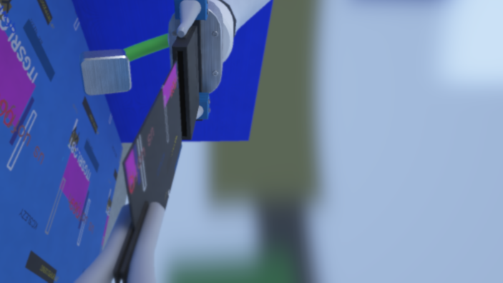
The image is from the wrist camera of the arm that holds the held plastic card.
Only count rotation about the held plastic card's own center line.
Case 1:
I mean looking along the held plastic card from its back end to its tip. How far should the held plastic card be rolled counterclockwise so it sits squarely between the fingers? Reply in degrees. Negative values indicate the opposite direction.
0
